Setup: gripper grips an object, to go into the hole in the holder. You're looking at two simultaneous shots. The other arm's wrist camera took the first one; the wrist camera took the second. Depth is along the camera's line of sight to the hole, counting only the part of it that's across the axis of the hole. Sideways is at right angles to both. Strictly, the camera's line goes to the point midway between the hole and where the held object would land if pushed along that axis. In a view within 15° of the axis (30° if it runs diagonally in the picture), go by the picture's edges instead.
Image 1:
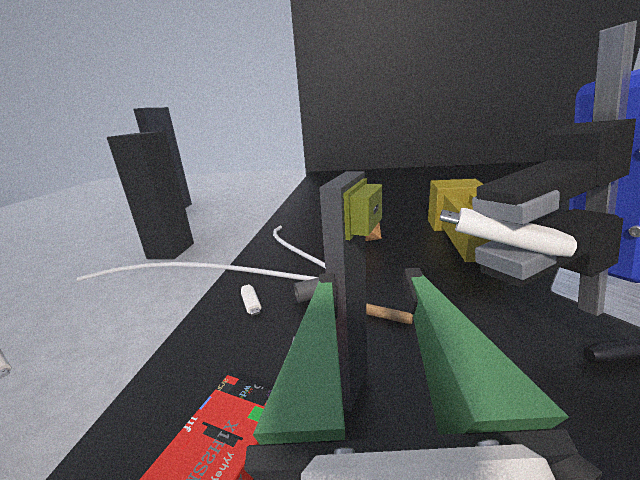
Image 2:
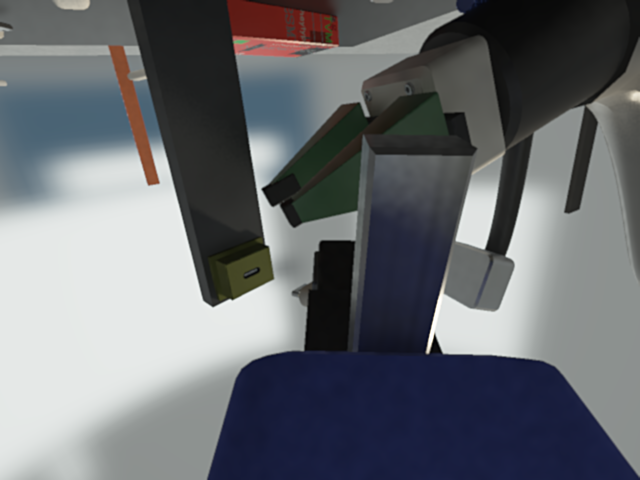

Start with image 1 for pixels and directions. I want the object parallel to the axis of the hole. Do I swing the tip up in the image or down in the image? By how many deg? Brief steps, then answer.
Tip at [440, 214]
30 mm back along its center line: [522, 234]
If it were straight, that would be at [527, 220]
The difference has a component of 14.6 px down in the image
At about 2.7 px/mm, that's 14.6 / 2.7 = 5.4 mm
Its back end leans asin(5.4 / 30) = 10° that way, so its tip points up in the image
Answer: Down, 10 degrees

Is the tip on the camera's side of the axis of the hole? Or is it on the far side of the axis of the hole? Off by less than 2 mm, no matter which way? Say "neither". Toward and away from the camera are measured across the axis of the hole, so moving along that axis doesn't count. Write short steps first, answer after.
Image 1: tip at [440, 214], hole at [376, 209]
Image 2: tip at [299, 289], hole at [252, 272]
Let g be the gap along the axis, d the offset away from image 1's camera, and s the offset downward in image 1
s ≈ 0.5 mm
In image 1 it looks 26.1 mm out along the axis: 0.97 g + 0.25 d = 26.1
In image 2 it looks 19.1 mm out along the axis: 0.63 g - 0.71 d - 0.32 s = 19.1
Solving: g = 27.6 mm, d = -2.6 mm
Answer: Camera's side

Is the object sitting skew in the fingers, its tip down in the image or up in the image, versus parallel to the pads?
Up

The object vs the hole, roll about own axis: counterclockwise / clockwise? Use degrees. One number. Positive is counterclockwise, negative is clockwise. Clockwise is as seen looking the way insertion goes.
+2
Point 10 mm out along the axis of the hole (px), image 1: [398, 210]
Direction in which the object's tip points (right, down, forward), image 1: [-0.91, -0.28, 0.31]
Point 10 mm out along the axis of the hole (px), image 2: [265, 279]
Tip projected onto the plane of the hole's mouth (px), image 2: [257, 271]
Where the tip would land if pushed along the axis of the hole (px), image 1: [374, 210]

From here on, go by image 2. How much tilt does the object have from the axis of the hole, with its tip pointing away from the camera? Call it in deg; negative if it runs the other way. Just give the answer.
+9

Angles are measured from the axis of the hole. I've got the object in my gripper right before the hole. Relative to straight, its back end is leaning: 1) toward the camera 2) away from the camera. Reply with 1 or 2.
1

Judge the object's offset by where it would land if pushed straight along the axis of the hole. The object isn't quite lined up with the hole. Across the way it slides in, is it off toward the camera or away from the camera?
away

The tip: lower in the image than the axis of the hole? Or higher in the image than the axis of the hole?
Higher

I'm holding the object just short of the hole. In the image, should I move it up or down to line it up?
down

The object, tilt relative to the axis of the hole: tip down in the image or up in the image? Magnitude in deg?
Down, 8 degrees
